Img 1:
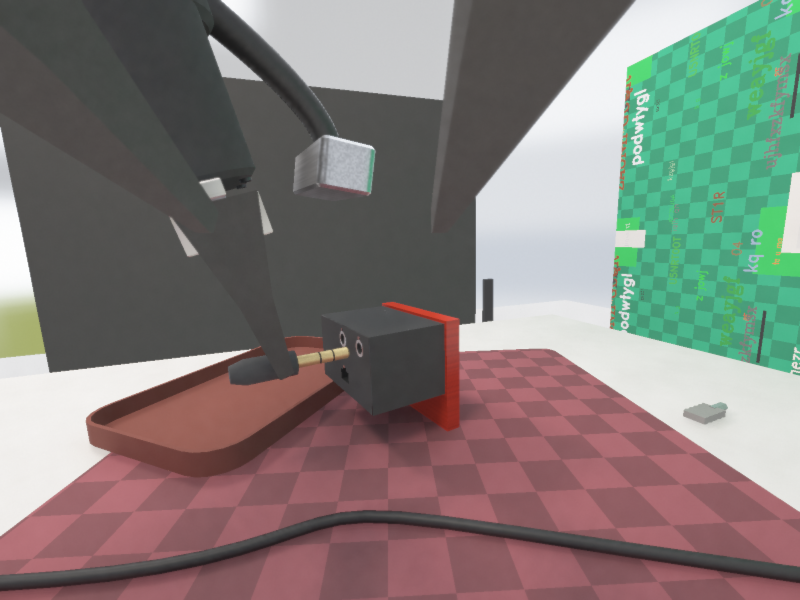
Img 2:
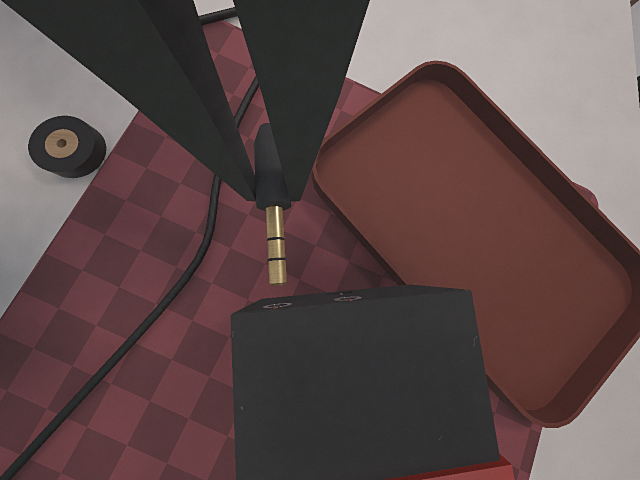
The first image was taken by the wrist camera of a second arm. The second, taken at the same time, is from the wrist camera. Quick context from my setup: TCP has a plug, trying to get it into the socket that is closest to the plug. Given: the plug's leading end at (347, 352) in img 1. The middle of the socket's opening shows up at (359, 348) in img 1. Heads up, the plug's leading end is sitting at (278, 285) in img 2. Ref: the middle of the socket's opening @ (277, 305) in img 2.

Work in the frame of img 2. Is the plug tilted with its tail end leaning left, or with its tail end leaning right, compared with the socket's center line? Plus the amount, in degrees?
0 degrees
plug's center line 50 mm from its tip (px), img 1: (255, 370)
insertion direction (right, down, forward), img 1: [0.86, -0.11, 0.51]
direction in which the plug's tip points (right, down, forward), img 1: [0.86, -0.11, 0.50]
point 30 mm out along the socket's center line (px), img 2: (272, 223)
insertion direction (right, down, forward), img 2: [0.09, 0.99, -0.13]
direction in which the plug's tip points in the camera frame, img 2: [0.08, 0.99, -0.13]
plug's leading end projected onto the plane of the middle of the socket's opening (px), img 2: (279, 304)
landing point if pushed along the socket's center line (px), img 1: (359, 350)

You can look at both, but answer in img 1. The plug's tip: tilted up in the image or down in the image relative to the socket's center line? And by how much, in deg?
0 degrees
